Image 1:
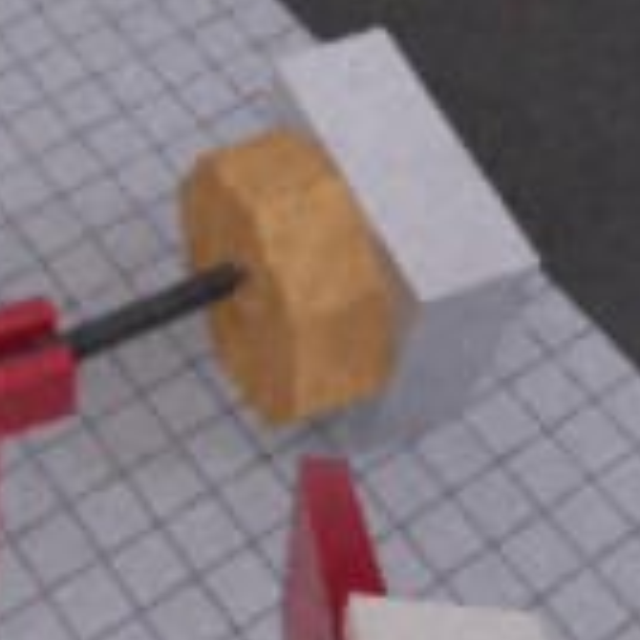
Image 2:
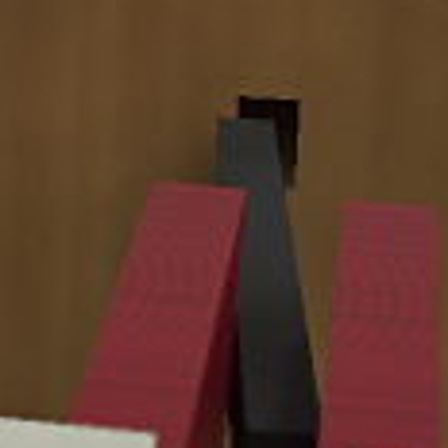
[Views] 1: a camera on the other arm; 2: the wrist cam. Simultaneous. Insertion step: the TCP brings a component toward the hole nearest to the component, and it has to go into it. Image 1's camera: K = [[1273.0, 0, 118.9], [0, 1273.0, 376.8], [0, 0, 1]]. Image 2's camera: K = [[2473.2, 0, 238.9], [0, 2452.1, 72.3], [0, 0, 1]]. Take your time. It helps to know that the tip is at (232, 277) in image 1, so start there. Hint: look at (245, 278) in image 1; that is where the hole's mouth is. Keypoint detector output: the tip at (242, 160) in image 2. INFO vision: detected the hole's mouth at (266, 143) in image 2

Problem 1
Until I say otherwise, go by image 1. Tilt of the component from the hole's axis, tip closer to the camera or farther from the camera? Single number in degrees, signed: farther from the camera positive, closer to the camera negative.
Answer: 2
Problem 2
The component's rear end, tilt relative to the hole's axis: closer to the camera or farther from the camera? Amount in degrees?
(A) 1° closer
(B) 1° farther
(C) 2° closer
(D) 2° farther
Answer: C
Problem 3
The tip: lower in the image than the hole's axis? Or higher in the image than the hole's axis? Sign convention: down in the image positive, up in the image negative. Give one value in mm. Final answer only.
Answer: -1.1
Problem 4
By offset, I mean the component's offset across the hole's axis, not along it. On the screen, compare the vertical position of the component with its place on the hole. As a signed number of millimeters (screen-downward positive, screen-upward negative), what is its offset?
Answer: -1.1 mm
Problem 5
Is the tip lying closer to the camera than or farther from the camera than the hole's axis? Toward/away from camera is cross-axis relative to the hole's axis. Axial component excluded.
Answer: Farther
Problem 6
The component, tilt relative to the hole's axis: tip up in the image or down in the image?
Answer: Up
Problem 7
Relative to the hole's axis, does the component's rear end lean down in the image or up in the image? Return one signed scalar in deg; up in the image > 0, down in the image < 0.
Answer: -5
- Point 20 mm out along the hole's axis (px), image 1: (160, 306)
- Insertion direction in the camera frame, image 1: [0.93, -0.32, 0.19]
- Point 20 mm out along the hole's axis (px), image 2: (255, 217)
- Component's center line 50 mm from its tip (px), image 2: (270, 399)
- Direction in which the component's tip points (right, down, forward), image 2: [-0.03, -0.27, 0.96]
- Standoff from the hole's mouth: 2.0 mm
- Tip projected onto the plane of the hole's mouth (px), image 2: (244, 153)
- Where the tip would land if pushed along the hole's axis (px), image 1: (241, 274)
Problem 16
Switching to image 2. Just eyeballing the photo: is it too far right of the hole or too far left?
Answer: It's too far left.
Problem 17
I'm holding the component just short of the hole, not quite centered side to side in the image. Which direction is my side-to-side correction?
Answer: Rightward.
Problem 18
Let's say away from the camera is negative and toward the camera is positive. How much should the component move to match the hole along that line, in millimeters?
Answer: +1.2 mm
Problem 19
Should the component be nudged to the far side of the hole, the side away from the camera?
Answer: No
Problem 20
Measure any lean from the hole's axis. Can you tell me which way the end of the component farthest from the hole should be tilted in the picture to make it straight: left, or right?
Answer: Left
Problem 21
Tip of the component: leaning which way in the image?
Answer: Left
